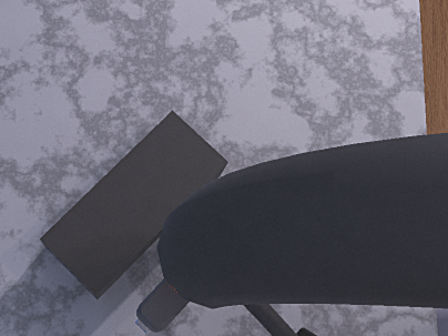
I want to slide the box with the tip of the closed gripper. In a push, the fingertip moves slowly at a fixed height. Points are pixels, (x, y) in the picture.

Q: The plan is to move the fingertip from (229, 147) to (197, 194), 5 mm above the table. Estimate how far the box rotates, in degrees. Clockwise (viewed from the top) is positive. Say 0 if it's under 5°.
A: 14
